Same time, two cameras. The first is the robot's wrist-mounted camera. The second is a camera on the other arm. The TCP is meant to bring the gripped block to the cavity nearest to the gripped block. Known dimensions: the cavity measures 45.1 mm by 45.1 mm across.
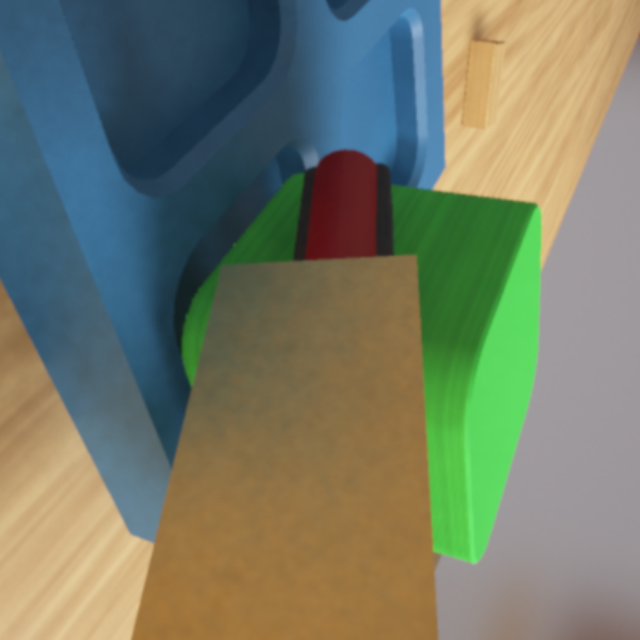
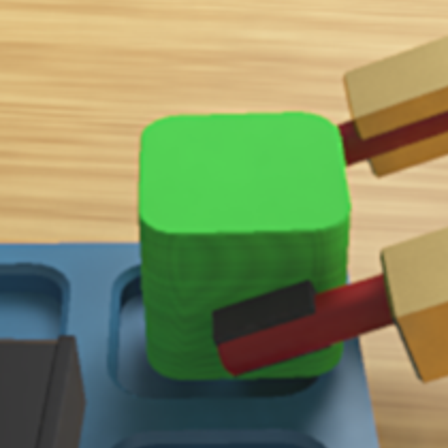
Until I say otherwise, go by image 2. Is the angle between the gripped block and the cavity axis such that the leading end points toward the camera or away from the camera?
Away

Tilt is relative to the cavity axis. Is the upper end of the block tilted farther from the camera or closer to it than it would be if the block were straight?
closer

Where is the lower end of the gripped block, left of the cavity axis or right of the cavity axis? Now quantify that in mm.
Right, 6.8 mm

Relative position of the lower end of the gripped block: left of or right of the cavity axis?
Right
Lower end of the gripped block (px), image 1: (271, 331)
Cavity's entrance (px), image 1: (270, 301)
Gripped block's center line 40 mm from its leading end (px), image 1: (501, 379)
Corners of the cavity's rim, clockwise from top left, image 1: (309, 129), (336, 310), (231, 478), (169, 288)
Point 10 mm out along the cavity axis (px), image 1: (321, 313)
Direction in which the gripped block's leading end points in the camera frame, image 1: [-0.93, -0.15, 0.35]
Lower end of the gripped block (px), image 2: (242, 312)
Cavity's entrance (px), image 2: (213, 324)
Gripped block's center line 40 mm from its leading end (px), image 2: (241, 173)
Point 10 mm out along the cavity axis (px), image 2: (213, 292)
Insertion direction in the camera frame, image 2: [0.01, 0.80, 0.60]
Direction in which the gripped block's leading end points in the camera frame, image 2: [0.03, 0.79, 0.62]
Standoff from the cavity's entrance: 3.8 mm
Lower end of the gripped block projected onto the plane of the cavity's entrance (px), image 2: (242, 325)
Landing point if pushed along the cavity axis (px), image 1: (252, 326)

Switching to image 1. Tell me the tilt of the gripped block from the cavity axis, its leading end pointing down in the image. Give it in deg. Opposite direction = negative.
2

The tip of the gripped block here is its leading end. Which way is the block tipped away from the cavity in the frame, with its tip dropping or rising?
dropping

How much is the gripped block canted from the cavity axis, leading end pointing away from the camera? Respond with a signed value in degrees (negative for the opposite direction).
0
